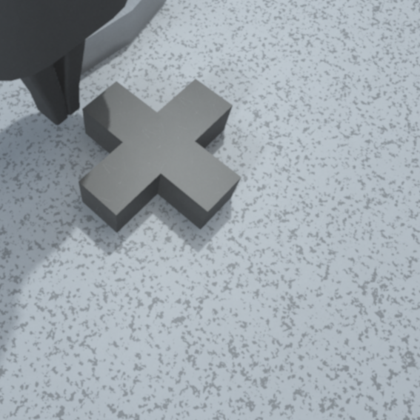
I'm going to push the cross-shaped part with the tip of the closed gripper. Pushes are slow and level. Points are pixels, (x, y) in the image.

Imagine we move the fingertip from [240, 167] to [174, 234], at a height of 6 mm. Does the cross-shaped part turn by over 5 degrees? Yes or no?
Yes
